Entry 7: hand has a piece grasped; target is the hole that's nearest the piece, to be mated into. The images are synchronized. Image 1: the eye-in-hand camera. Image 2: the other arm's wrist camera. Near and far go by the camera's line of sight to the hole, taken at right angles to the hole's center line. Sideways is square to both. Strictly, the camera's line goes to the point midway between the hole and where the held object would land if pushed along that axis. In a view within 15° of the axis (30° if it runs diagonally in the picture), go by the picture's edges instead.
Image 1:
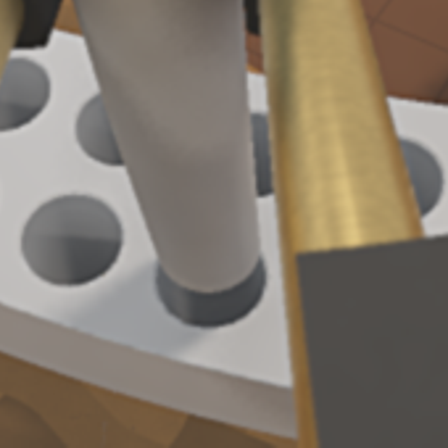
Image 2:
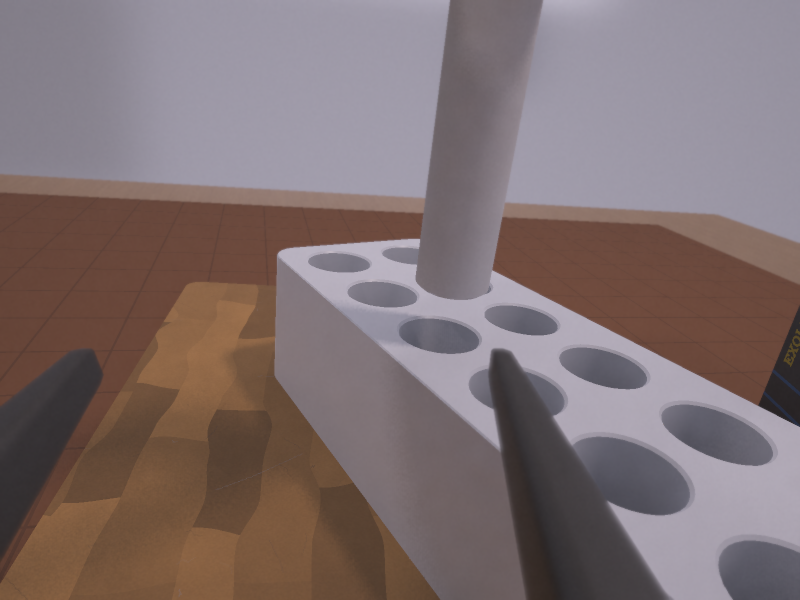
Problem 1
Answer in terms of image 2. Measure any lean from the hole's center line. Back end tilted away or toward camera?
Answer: toward
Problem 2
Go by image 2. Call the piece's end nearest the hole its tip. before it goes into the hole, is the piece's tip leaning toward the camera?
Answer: no
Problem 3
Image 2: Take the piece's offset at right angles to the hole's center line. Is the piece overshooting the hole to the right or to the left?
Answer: right
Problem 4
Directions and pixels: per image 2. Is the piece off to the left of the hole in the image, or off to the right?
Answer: It's off to the right.
